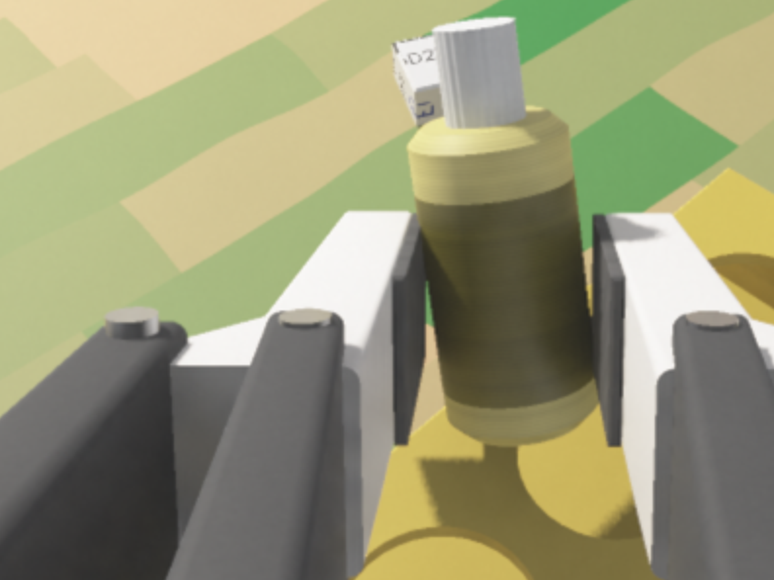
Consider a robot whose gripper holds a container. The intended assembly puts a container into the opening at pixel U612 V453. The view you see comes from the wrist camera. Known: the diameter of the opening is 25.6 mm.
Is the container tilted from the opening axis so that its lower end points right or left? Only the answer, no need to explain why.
Right

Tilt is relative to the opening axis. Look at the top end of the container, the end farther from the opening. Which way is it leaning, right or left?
Left

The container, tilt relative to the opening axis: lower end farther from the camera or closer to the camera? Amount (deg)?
31° closer

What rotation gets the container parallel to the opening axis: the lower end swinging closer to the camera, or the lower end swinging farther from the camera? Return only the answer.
Farther

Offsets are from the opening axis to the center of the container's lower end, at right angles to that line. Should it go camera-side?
Yes.

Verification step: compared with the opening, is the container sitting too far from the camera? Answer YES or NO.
YES

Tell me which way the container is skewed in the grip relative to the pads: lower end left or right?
Right
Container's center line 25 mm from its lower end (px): [501, 238]
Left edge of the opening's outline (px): [517, 446]
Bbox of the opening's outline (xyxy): [517, 377, 707, 539]
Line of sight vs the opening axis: 34°
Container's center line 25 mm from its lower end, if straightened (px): [527, 296]
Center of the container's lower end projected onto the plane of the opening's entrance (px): [524, 442]
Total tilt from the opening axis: 32°
